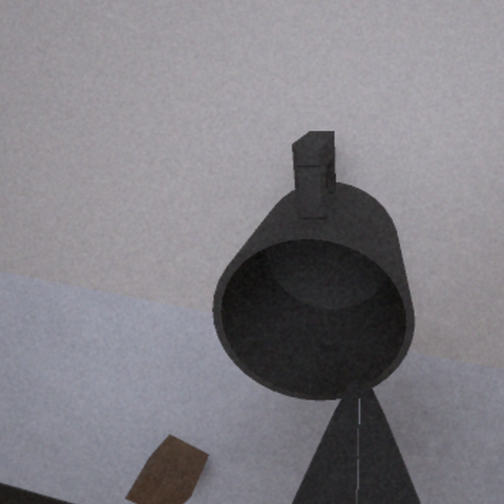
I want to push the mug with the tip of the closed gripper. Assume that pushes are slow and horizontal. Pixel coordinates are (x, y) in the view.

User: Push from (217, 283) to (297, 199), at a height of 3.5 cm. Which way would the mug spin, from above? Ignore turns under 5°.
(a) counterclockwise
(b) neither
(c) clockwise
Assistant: c
